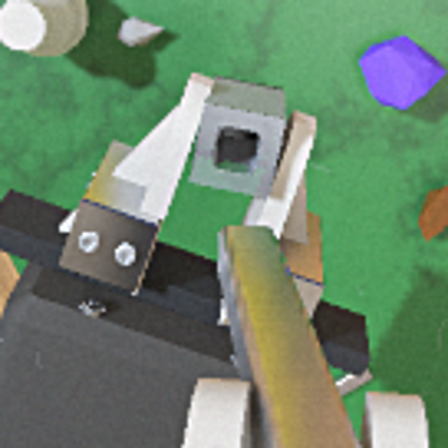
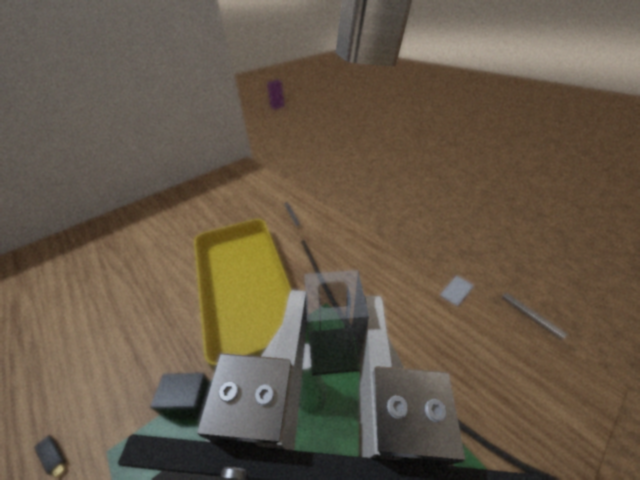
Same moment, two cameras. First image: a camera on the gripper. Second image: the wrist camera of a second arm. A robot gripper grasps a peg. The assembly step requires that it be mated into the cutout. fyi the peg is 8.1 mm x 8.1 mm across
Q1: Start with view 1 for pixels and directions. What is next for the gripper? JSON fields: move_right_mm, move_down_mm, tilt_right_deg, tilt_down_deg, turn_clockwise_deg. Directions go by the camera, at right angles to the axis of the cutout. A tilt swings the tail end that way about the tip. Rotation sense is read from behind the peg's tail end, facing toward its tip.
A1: {"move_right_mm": -3.4, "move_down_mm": -0.7, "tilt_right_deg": -8, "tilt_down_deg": -1, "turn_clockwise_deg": 8}
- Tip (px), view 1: (246, 252)
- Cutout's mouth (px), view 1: (237, 151)
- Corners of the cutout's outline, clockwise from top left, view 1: (219, 125), (262, 134), (254, 176), (211, 168)
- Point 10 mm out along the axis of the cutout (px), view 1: (235, 163)
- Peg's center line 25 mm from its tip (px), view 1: (268, 326)
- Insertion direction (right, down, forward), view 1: [0.02, -0.26, 0.97]
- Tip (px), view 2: (365, 58)
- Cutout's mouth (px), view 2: (334, 293)
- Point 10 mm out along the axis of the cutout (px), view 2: (335, 270)
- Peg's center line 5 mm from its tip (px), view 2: (372, 17)
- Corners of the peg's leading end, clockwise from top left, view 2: (332, 50), (379, 55), (399, 67), (347, 62)
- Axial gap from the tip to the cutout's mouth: 58.3 mm
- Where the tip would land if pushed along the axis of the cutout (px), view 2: (346, 292)
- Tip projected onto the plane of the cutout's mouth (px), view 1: (254, 154)
